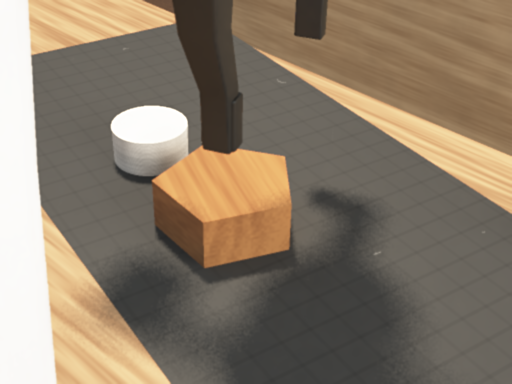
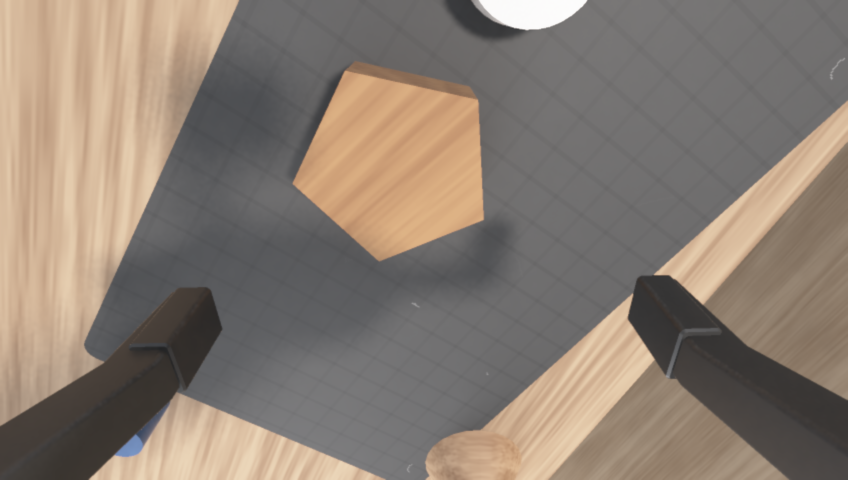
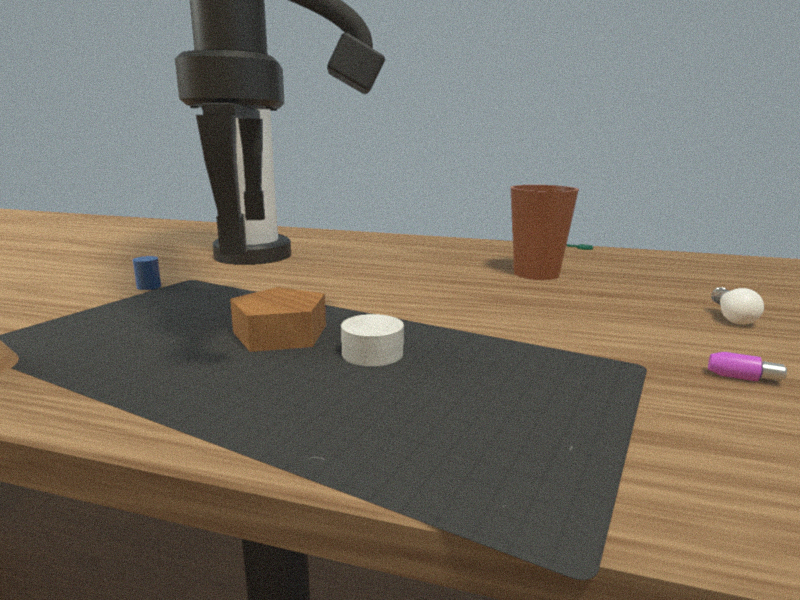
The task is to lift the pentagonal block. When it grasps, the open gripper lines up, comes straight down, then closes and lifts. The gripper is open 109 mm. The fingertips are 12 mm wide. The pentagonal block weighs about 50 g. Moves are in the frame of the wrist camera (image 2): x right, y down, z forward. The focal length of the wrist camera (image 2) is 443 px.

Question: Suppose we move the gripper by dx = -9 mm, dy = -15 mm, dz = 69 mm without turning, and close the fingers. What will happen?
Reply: A finger catches its edge, and pushes it aside.

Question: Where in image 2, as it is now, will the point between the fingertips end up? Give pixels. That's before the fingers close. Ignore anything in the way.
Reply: (402, 245)

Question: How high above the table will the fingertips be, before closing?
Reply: 11 mm

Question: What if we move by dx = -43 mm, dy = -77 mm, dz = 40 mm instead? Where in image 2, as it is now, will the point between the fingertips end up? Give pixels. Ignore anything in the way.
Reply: (302, 68)

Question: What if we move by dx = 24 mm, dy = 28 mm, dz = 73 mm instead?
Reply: (479, 344)
